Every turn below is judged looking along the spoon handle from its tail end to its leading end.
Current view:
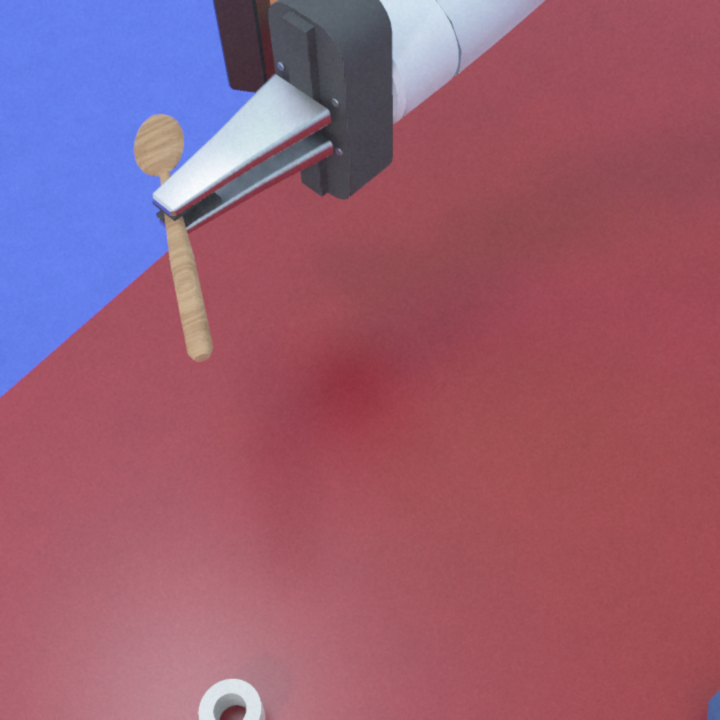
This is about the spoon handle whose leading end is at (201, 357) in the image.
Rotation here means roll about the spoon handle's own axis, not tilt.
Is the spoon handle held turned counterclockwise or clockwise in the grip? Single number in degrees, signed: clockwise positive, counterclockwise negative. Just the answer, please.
17

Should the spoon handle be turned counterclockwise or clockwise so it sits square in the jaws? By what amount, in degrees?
Counterclockwise, 17°
